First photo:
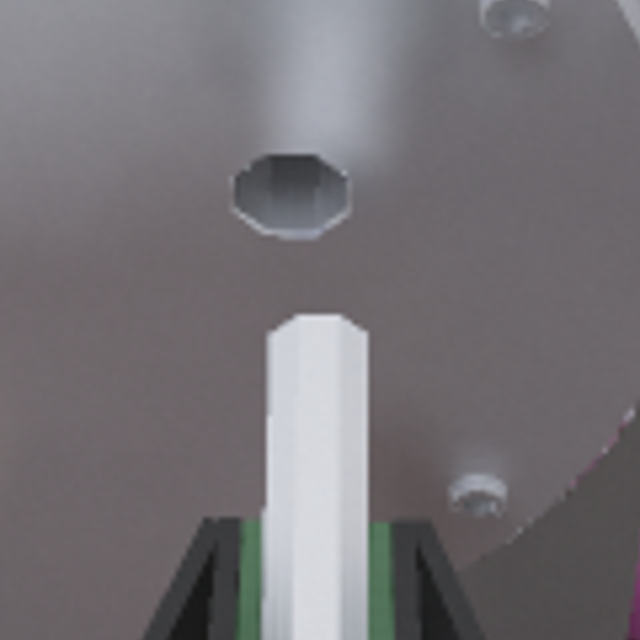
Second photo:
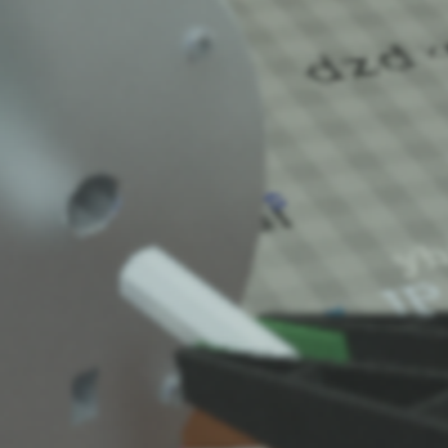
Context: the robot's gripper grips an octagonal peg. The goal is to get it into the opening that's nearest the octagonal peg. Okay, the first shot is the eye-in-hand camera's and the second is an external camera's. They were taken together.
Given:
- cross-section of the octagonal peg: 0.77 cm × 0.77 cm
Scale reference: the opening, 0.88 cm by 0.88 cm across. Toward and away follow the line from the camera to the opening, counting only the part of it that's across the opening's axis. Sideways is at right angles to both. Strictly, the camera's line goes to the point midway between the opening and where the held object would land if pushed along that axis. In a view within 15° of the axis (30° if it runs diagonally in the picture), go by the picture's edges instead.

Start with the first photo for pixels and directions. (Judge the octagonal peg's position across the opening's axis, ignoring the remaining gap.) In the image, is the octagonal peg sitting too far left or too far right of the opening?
Right

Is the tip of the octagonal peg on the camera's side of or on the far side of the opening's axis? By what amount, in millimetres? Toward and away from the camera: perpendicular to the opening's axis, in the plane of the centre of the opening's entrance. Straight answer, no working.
far side, 7.6 mm

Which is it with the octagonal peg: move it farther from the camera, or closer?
Move it closer to the camera, 7.6 mm.

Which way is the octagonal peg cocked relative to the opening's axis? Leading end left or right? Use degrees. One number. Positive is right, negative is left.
-0.8

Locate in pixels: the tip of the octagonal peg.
[319, 347]

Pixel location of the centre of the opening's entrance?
[290, 195]

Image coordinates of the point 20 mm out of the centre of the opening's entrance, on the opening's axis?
[282, 393]

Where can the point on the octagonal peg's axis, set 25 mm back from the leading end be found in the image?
[316, 608]

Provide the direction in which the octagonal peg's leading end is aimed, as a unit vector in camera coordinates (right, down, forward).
[0.01, -0.76, 0.65]

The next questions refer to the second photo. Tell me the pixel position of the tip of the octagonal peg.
[143, 274]

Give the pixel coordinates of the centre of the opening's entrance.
[93, 203]

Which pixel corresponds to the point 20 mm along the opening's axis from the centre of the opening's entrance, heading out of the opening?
[180, 271]

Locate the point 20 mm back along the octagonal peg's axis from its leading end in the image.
[234, 343]

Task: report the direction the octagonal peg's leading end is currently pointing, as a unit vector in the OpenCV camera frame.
[-0.61, -0.37, 0.70]

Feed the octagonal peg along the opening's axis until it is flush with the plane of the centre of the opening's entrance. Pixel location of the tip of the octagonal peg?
[105, 244]

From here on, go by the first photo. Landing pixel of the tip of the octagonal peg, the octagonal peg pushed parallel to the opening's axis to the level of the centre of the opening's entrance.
[322, 262]
